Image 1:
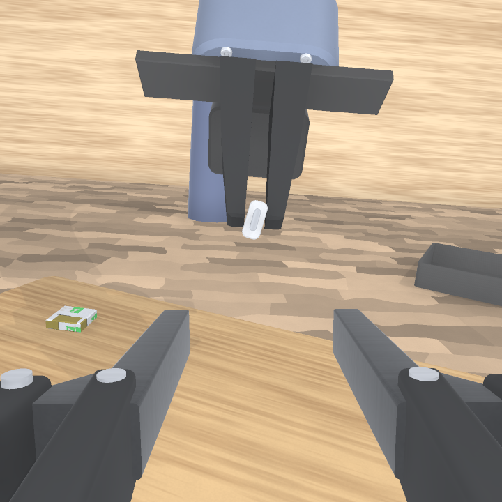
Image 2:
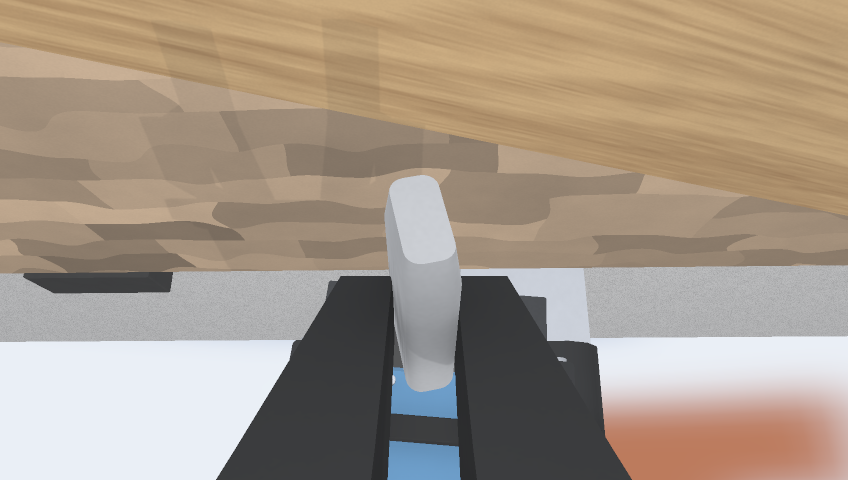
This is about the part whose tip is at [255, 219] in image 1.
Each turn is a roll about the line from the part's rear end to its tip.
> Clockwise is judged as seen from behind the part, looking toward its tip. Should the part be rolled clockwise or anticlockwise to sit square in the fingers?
clockwise
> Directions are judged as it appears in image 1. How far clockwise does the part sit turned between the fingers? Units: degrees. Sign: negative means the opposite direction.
12.1
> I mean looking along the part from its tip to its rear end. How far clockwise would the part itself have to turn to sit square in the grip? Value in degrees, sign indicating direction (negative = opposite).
-12.1
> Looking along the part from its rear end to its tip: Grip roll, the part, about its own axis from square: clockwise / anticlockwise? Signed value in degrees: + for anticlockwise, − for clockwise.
12.1
